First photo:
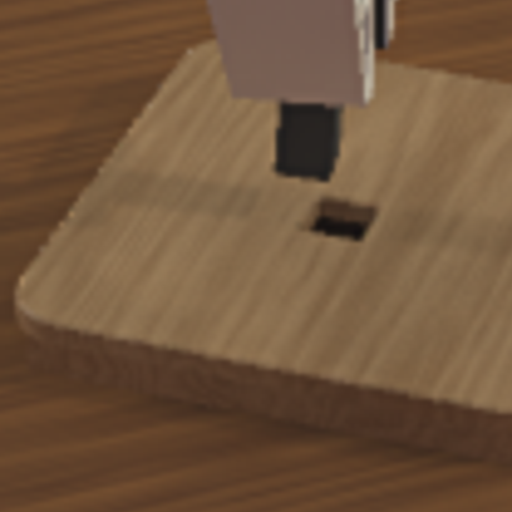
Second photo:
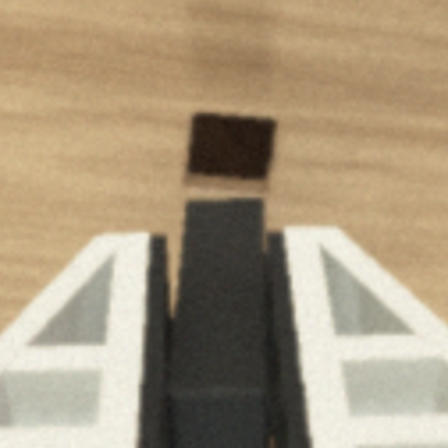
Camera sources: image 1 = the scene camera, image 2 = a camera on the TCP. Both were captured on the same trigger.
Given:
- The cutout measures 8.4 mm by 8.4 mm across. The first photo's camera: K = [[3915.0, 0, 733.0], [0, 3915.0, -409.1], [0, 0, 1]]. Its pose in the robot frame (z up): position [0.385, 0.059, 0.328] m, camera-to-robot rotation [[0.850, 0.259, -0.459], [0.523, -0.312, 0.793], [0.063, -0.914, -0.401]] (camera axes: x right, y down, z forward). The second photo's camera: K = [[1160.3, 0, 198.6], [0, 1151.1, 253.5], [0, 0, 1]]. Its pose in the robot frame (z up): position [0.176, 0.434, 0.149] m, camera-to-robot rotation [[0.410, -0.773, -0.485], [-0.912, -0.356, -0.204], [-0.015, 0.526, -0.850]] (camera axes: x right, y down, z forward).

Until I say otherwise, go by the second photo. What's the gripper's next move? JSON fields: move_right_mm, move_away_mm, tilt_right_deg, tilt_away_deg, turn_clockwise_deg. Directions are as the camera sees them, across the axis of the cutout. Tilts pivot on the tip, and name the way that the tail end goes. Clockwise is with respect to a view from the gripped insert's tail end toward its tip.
{"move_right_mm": 0.6, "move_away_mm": -4.6, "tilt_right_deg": 1, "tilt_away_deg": 2, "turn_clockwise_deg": 8}
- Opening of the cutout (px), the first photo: (339, 216)
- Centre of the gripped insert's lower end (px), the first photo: (306, 165)
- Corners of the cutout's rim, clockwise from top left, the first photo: (319, 194), (380, 205), (360, 239), (298, 228)
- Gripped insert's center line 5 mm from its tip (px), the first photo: (309, 132)
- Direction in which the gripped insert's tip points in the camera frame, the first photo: [-0.11, 0.92, 0.38]
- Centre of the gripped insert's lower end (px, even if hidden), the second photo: (226, 230)
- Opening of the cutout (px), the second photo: (231, 155)
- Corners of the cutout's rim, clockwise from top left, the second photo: (192, 113), (279, 121), (267, 196), (184, 188)
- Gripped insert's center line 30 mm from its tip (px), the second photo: (218, 422)
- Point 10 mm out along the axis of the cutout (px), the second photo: (232, 204)
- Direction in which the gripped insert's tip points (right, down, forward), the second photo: [0.04, -0.49, 0.87]
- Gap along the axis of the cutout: 7 mm
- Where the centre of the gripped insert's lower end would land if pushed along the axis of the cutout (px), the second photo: (225, 196)
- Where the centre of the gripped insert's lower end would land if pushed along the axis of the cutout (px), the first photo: (305, 210)
